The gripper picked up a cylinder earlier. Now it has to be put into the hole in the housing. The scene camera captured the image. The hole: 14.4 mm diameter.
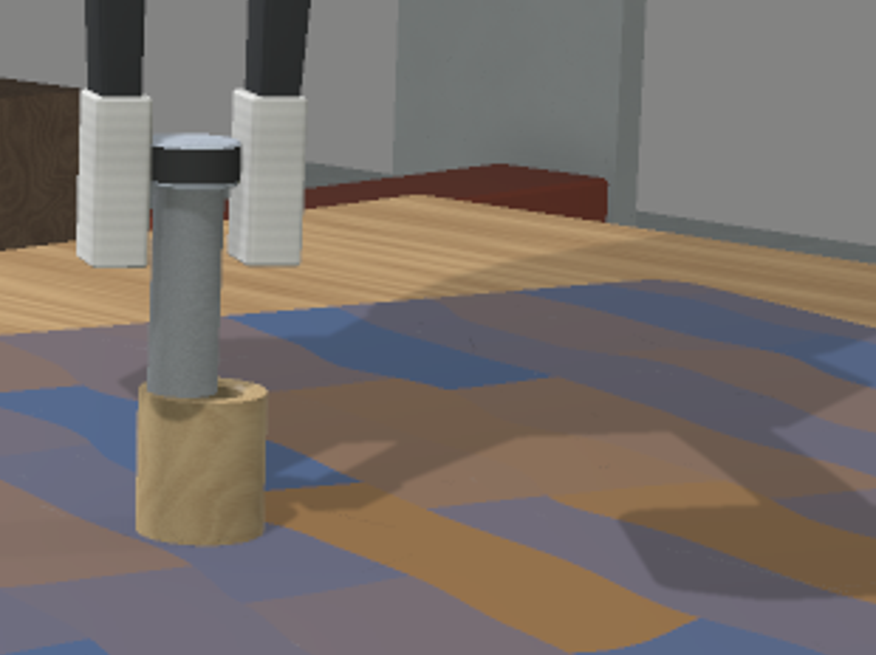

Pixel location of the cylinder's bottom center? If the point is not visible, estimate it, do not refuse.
(182, 390)
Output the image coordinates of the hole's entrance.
(202, 389)
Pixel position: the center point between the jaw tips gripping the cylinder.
(188, 261)
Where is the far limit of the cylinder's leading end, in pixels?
(182, 383)
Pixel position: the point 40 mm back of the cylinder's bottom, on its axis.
(190, 153)
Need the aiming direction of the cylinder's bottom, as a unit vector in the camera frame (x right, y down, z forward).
[-0.02, 0.98, 0.17]
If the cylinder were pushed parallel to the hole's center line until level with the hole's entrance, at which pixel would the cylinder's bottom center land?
(181, 398)
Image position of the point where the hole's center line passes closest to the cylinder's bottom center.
(202, 382)
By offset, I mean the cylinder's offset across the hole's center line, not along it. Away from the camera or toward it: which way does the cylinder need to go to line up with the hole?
away
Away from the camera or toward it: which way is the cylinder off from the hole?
toward
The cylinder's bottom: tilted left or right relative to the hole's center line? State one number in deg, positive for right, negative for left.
-1
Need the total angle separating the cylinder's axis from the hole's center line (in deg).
1 deg
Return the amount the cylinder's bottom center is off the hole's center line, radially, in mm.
8 mm
